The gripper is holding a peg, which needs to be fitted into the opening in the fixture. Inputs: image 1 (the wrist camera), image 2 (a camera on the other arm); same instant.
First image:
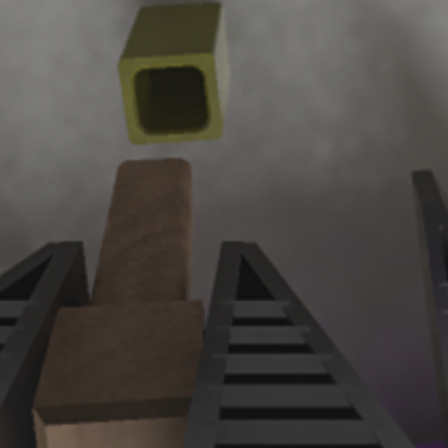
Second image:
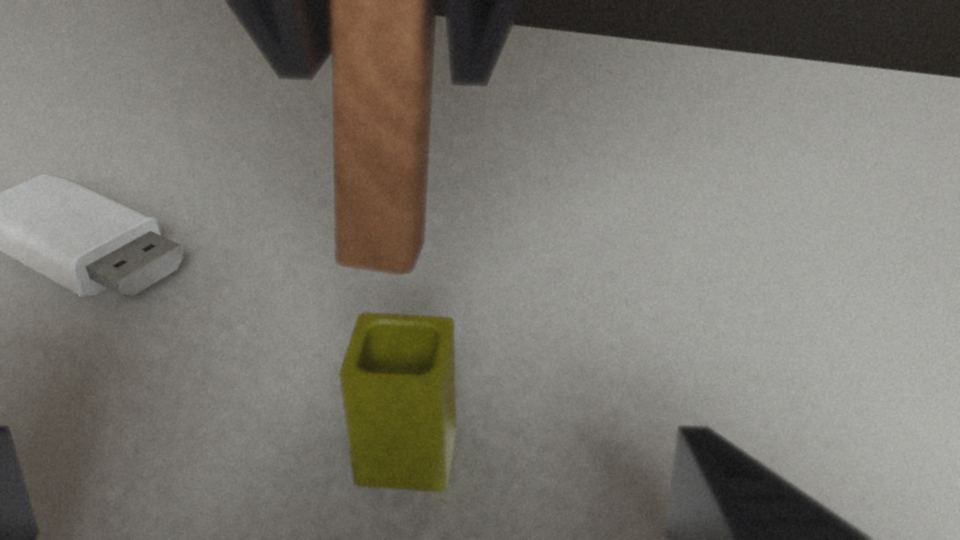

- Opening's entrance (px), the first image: [170, 100]
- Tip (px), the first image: [155, 191]
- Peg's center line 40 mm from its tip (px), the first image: [129, 418]
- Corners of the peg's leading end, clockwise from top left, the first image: [115, 160], [190, 157], [194, 222], [121, 225]
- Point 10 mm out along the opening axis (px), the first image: [162, 134]
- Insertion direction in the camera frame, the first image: [-0.03, -0.40, 0.92]
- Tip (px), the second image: [381, 249]
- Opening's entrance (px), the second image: [398, 346]
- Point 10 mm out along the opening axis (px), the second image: [394, 285]
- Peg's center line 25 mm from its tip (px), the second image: [384, 35]
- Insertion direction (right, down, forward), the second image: [0.00, 0.81, 0.58]
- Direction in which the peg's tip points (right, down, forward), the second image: [-0.08, 0.84, 0.54]
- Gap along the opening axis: 18 mm
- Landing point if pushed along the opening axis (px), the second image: [390, 365]
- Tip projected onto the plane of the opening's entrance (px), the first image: [171, 124]
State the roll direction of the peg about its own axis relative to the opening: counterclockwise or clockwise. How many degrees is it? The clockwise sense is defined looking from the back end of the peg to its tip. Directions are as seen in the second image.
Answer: Clockwise, 3.4°
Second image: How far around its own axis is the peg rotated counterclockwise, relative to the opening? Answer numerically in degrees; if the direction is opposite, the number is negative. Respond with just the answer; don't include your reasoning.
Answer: -3.4
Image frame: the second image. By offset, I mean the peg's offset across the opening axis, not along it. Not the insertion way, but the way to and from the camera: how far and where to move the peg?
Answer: 4 mm farther from the camera
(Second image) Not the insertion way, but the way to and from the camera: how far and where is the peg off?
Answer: 4 mm too close to the camera
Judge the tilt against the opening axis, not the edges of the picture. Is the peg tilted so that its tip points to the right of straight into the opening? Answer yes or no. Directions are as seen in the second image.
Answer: no
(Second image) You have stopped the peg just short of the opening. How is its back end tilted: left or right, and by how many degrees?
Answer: Right, 4.8°
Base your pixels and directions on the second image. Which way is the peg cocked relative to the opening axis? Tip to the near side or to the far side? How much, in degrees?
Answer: Near side, 2.2°
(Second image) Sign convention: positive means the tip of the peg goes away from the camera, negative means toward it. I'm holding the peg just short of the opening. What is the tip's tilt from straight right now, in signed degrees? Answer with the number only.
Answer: -2.2
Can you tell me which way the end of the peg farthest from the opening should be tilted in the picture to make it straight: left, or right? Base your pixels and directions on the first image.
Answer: Left
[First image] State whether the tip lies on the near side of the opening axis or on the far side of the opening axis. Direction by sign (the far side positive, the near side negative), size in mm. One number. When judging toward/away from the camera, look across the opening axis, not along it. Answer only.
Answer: 4
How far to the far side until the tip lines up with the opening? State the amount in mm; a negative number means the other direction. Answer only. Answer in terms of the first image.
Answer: -4
